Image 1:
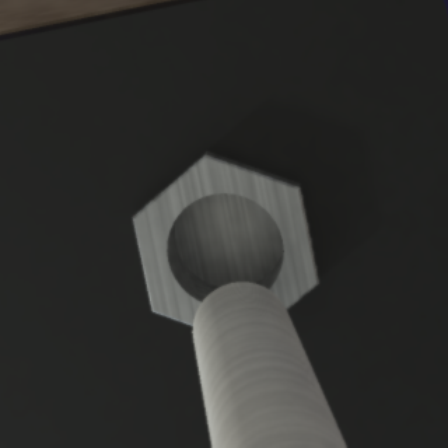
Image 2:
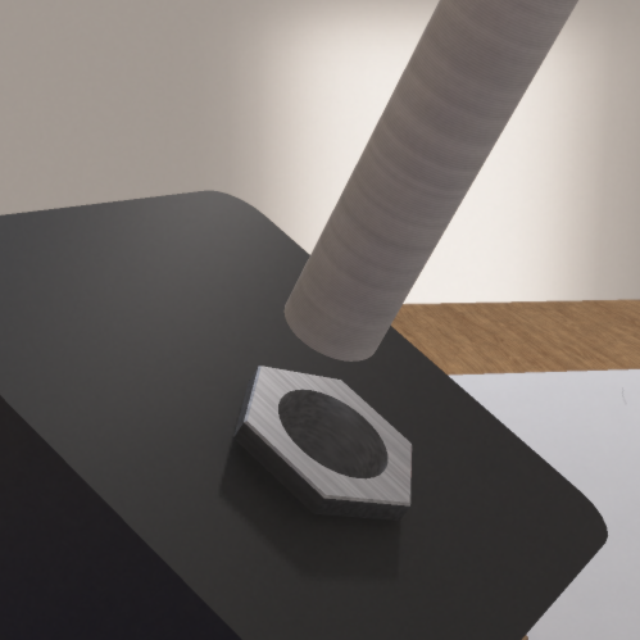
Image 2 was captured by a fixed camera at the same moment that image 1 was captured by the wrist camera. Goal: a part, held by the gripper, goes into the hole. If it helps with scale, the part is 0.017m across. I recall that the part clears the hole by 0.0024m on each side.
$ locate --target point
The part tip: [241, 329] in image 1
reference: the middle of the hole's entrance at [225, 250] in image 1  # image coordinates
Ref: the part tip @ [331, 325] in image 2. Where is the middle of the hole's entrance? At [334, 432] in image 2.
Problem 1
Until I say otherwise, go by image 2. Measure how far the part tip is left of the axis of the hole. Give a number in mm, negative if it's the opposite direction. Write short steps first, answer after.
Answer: Leading end at [331, 325], hole at [334, 432]
Gap along the axis ≈ 16.3 mm
Pushed straight in, it lands at [285, 396]
Its miss has a component of 60.6 px left
Scale that way ≈ 5.79 px/mm
Offset = 60.6 / 5.79 = 10.5 mm
Answer: +10.5

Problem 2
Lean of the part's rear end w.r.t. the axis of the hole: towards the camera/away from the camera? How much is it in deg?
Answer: 8 deg towards

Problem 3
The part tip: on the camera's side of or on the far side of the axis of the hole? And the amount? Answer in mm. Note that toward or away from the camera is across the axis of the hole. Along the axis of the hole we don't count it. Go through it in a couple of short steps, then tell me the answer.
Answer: Image 2: leading end at [331, 325], hole at [334, 432]
Image 1: leading end at [241, 329], hole at [225, 250]
Let g be the gap along the axis, d the offset away from image 2's camera, and s the offset to the right in image 2
s ≈ -10.5 mm
In image 2 it looks 14.4 mm out along the axis: 0.86 g + 0.51 d + 0.02 s = 14.4
In image 1 it looks 6.5 mm across the axis (right is positive): -0.72 d - 0.69 s = 6.5
Solving: g = 16.4 mm, d = 1.0 mm
Answer: 1.0 mm to the far side
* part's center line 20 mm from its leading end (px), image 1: [253, 368]
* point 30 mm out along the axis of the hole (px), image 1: [212, 297]
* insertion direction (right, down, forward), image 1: [0.12, -0.11, 0.99]
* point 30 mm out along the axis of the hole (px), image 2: [425, 300]
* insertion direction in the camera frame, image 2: [-0.52, 0.75, 0.41]
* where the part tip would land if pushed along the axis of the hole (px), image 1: [246, 302]
